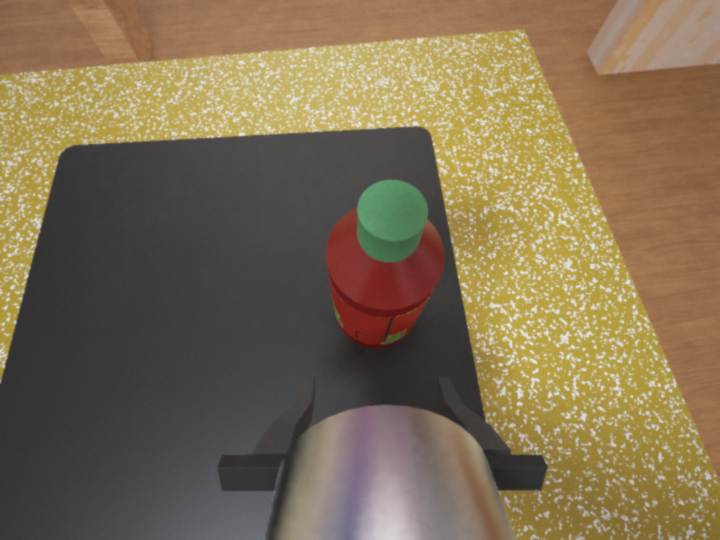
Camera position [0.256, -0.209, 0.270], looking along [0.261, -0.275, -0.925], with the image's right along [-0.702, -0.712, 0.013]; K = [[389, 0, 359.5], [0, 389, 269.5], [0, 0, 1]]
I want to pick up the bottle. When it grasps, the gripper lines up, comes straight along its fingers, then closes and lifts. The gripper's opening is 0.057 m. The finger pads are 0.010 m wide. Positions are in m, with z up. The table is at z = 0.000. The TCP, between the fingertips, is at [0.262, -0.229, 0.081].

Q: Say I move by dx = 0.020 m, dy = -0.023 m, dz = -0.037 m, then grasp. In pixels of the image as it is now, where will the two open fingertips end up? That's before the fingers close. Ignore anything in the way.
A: [327, 337] and [424, 337]

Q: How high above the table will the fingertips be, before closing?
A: 0.044 m

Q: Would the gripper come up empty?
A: Yes

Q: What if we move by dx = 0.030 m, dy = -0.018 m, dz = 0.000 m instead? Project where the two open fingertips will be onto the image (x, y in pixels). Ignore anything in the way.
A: [302, 314] and [415, 314]

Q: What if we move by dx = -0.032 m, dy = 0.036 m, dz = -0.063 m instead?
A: [316, 484] and [416, 484]

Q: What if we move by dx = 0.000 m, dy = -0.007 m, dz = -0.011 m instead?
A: [327, 378] and [441, 378]

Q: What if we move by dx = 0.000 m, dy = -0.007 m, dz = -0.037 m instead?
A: [330, 383] and [431, 383]
